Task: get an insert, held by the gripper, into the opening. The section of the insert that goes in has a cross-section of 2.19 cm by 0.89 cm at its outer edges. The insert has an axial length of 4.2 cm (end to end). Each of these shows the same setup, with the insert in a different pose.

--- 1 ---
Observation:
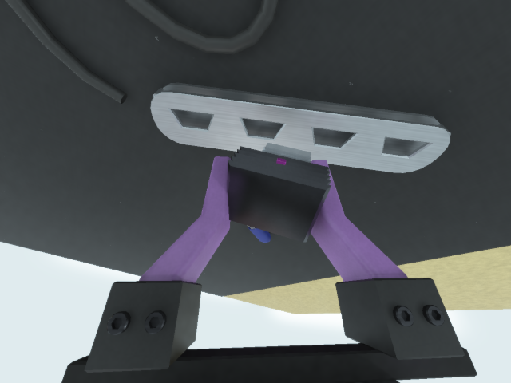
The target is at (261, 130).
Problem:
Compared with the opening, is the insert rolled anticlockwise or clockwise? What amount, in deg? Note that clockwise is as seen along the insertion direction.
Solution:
0°
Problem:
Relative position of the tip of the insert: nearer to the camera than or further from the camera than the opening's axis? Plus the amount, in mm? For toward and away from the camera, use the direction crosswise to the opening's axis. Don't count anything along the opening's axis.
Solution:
0.6 mm further
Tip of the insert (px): (287, 155)
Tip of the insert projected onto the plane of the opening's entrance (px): (287, 133)
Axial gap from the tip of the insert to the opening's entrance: 19.3 mm

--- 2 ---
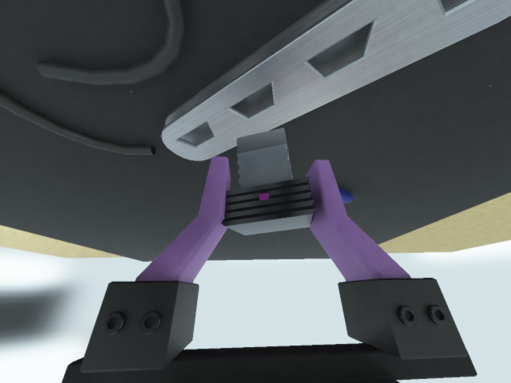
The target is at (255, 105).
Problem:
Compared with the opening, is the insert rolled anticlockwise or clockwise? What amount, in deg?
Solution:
19° clockwise
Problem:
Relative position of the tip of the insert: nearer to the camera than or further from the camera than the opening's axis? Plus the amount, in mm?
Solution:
4.5 mm further
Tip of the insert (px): (261, 138)
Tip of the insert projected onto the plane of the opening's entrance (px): (261, 112)
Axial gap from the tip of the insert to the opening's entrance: 17.8 mm

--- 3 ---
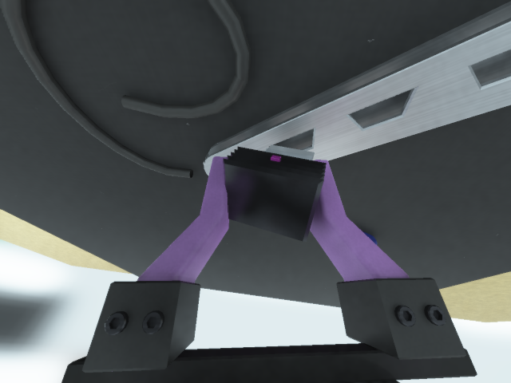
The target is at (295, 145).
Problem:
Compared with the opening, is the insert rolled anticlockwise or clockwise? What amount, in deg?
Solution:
30° clockwise
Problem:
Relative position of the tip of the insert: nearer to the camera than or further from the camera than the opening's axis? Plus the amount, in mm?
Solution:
1.4 mm nearer
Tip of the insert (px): (291, 156)
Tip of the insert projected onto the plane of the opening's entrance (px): (291, 143)
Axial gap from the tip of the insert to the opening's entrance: 10.0 mm

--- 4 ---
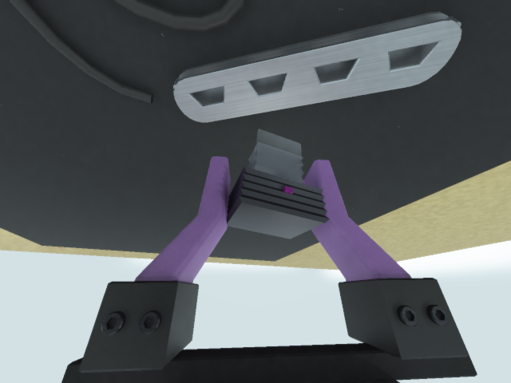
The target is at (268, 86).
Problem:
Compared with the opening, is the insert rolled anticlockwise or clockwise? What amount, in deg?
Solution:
31° clockwise
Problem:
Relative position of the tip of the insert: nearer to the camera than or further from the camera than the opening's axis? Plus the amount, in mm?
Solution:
2.3 mm nearer
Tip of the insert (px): (276, 142)
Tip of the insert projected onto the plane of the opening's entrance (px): (271, 82)
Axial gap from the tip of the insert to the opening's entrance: 52.0 mm

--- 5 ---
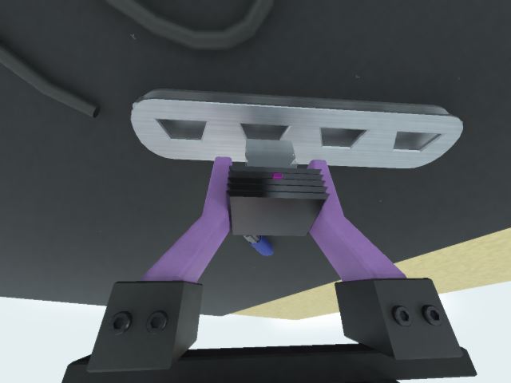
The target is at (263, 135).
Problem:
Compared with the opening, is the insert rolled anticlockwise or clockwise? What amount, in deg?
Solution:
0°
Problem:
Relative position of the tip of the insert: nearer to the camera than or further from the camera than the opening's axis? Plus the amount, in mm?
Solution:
2.5 mm further
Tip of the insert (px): (268, 147)
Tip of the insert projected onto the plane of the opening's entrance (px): (267, 139)
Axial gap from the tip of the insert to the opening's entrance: 7.1 mm

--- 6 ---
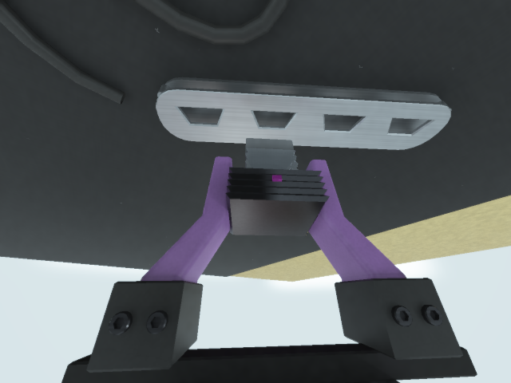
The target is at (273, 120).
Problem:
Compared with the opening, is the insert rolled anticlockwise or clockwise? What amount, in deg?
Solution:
0°
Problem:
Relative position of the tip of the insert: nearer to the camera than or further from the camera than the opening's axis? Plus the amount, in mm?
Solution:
3.2 mm nearer
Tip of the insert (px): (268, 146)
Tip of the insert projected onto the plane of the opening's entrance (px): (266, 116)
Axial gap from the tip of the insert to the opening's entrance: 23.4 mm

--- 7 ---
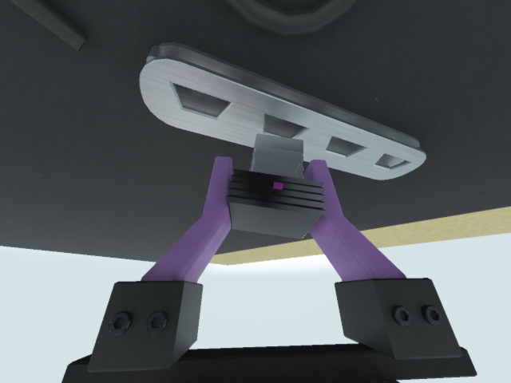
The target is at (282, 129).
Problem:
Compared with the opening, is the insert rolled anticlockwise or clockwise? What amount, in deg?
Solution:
18° anticlockwise
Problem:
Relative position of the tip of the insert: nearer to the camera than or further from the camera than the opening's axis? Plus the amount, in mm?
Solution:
1.4 mm nearer
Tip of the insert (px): (278, 143)
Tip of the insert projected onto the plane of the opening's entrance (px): (277, 128)
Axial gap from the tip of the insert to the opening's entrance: 10.1 mm

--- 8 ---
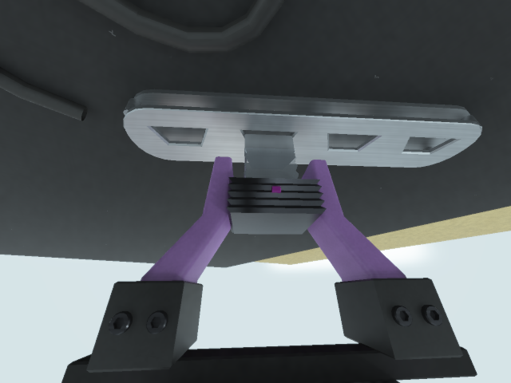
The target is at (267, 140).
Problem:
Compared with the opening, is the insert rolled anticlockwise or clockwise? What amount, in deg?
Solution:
0°
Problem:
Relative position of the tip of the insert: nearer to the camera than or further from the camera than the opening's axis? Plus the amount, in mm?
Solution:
0.0 mm
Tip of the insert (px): (267, 141)
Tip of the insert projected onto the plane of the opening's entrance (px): (267, 140)
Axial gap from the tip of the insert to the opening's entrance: 0.5 mm
